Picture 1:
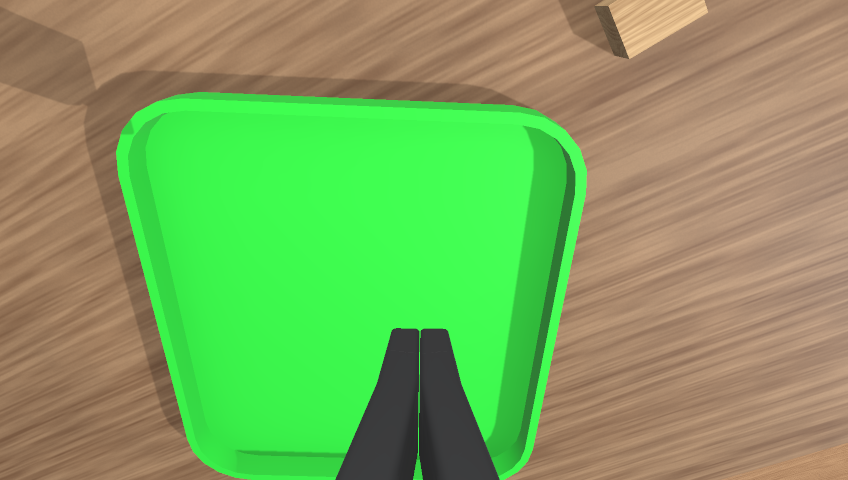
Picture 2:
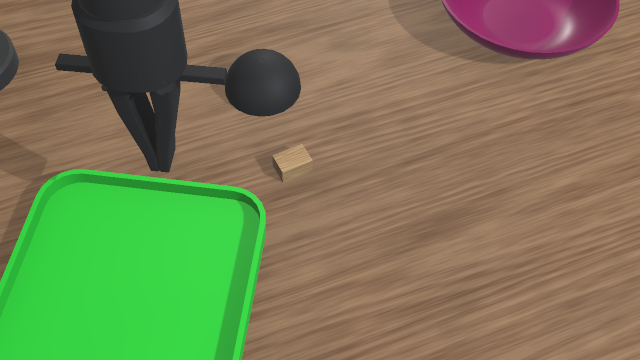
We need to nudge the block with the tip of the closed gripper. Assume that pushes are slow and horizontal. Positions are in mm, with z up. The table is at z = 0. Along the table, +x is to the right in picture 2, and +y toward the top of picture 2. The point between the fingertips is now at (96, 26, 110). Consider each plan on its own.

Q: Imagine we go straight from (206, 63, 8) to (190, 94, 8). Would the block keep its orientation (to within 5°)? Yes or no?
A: Yes

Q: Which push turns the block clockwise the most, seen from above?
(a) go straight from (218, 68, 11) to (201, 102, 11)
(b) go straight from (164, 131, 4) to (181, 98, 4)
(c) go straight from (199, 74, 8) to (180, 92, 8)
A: (c)

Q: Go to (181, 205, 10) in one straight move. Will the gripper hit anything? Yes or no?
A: Yes
